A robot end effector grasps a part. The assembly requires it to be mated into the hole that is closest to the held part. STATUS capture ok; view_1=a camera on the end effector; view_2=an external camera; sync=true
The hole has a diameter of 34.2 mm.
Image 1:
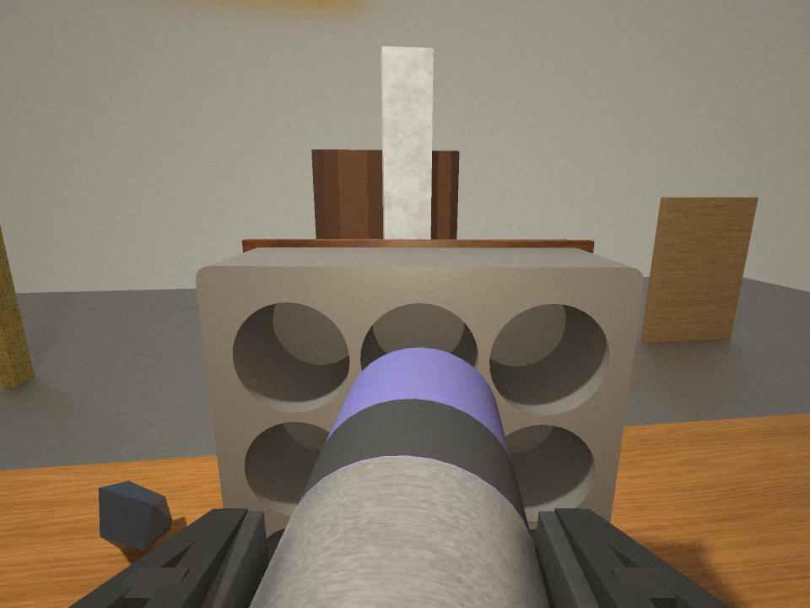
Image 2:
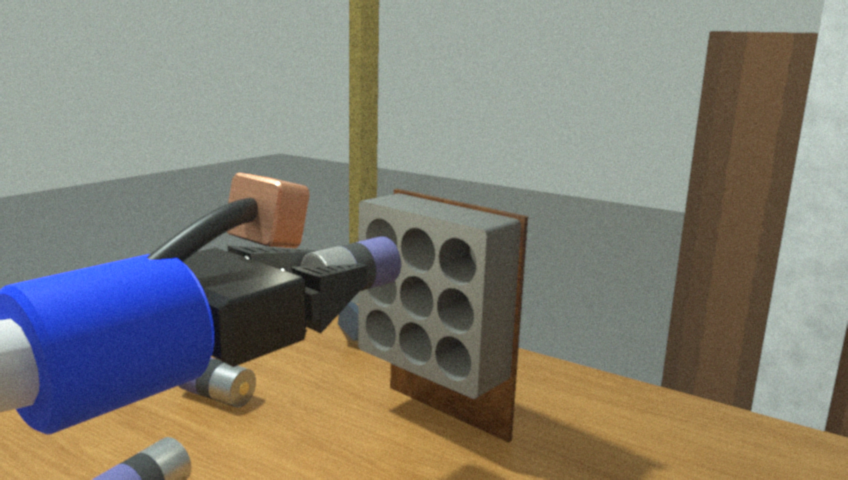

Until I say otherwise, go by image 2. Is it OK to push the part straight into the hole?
Not yet. Tilt the part's back end 3° toward the viewer, pivoting on its tip. Then guide it straight in.
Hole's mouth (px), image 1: x=419, y=360
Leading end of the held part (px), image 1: x=420, y=419
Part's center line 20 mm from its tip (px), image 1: x=415, y=478
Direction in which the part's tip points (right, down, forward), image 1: [0.08, -0.25, 0.97]
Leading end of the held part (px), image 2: x=385, y=259
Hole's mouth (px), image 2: x=417, y=250
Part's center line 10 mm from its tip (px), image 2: x=374, y=262
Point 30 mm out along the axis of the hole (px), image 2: x=389, y=258
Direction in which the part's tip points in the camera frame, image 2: [0.70, -0.18, 0.69]
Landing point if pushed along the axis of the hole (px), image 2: x=417, y=250
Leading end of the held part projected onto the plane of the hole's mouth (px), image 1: x=419, y=360
